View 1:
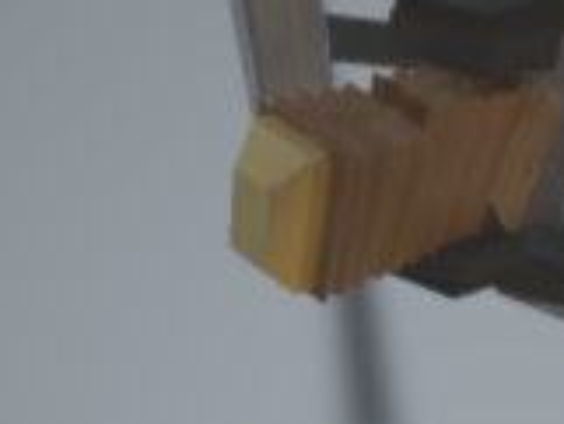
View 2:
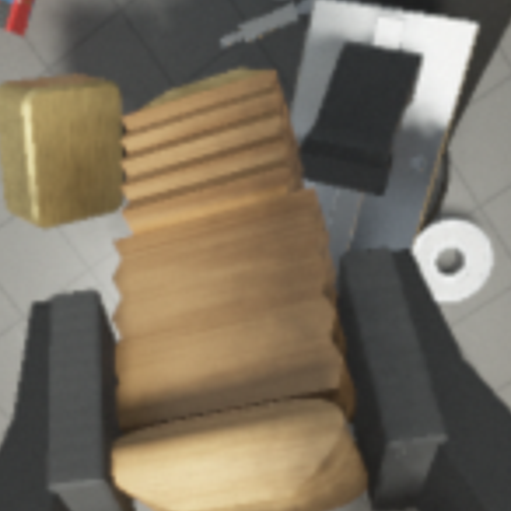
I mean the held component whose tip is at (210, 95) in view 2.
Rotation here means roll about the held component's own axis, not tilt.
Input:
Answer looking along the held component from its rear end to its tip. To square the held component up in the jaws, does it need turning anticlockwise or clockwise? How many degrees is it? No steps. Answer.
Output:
clockwise, 13 degrees
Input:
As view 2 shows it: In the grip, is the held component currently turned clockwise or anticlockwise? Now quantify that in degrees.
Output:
anticlockwise, 13 degrees
